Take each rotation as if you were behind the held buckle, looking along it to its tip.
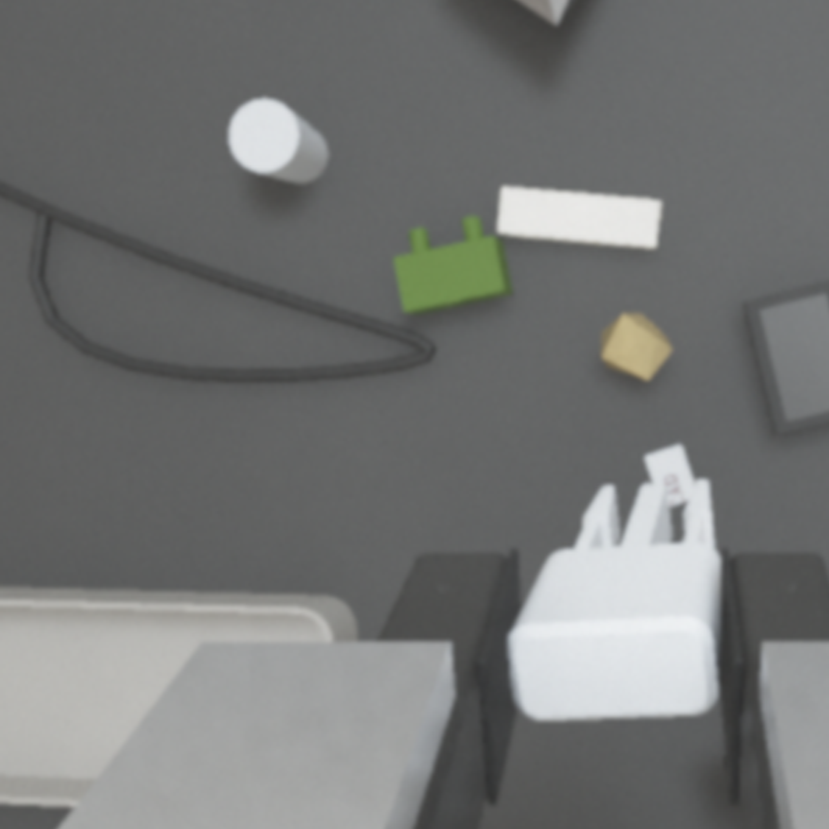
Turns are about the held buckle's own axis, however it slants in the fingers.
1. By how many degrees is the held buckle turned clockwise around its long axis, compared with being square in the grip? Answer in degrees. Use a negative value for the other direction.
-6.0
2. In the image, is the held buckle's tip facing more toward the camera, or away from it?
away
